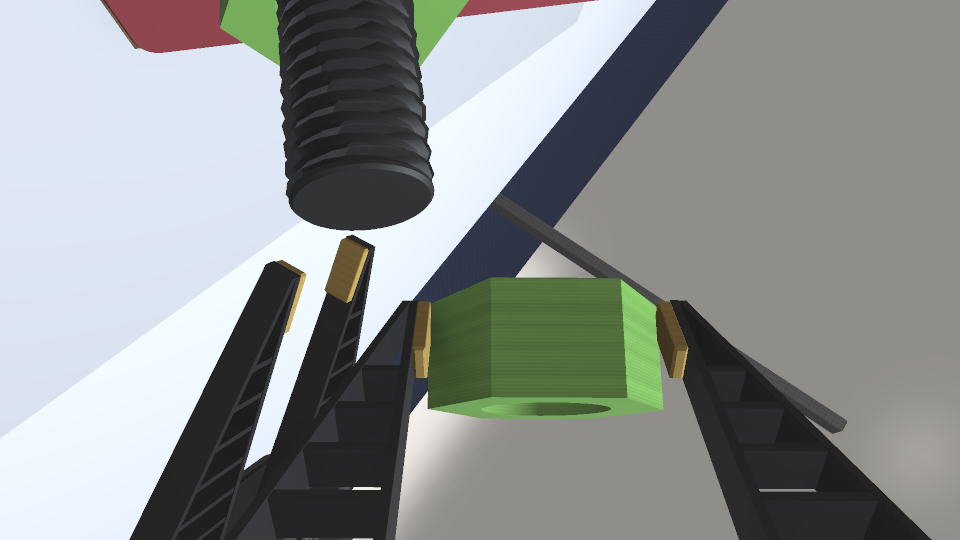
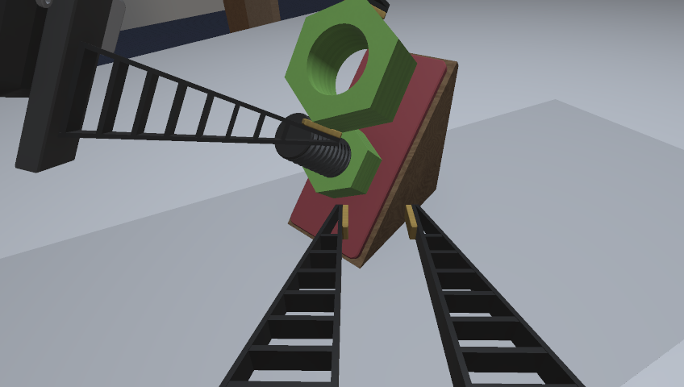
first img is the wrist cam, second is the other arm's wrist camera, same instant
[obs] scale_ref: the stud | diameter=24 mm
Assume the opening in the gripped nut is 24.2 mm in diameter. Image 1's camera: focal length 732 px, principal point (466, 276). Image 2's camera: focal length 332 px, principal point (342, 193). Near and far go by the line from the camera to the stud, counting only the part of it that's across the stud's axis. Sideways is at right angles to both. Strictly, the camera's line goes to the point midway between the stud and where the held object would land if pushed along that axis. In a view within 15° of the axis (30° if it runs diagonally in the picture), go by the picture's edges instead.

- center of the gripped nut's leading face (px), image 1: (542, 304)
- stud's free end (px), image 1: (362, 202)
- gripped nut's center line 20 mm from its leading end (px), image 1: (545, 407)
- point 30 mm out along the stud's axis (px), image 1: (379, 388)
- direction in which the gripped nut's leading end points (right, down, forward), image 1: [0.00, -0.96, 0.28]
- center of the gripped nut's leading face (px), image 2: (362, 79)
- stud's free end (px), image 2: (292, 135)
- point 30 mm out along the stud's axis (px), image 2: (246, 109)
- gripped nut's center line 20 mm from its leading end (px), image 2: (336, 60)
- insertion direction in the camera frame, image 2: [0.48, 0.18, 0.86]
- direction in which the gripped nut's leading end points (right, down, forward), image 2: [0.49, 0.04, 0.87]
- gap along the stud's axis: 11.1 mm
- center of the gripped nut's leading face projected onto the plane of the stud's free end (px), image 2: (373, 92)
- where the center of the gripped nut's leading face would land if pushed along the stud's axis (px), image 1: (533, 251)
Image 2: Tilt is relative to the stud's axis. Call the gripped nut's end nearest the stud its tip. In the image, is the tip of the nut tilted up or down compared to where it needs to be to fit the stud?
up
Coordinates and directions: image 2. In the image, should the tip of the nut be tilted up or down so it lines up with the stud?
down
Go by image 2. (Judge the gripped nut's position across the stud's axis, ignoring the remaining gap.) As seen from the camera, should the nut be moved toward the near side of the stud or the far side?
far
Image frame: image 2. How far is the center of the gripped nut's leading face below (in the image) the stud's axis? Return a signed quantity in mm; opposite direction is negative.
-36.4
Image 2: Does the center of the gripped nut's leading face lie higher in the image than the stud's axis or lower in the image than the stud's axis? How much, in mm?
higher, 36.4 mm
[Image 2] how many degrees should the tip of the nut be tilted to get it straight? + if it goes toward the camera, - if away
+5°
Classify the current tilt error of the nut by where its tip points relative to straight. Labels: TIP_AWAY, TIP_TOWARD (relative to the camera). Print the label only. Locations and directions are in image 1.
TIP_TOWARD
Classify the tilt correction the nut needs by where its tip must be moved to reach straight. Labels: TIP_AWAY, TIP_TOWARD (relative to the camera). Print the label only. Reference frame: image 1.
TIP_AWAY
